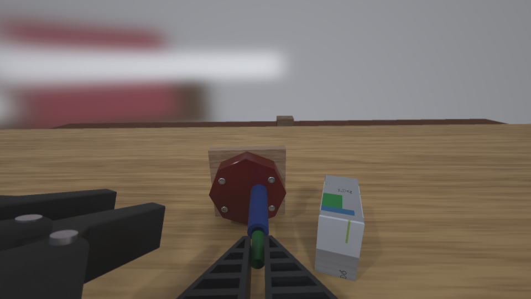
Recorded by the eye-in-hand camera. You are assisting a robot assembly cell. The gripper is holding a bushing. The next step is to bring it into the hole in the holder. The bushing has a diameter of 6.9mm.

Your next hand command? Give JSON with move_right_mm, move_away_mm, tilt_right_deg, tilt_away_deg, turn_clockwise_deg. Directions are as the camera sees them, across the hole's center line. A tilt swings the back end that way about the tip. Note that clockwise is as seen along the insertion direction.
{"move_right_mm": 0.0, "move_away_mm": 0.0, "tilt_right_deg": 0, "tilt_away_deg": 0, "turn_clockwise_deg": 0}
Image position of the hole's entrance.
x=258, y=232
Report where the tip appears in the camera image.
x=258, y=235
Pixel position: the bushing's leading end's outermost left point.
x=251, y=235
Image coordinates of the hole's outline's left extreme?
x=251, y=232
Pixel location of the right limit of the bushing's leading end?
x=264, y=235
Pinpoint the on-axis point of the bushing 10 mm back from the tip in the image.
x=257, y=249
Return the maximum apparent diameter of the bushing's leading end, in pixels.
12
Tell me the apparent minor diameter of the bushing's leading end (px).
10
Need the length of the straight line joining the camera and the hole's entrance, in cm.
13.0 cm
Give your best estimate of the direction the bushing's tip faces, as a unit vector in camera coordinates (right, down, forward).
[-0.02, -0.34, 0.94]
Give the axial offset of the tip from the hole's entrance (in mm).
3
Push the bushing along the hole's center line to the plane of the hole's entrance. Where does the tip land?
x=258, y=232
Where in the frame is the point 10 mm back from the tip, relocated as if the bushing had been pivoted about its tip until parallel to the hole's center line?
x=257, y=249
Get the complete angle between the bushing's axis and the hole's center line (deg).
0
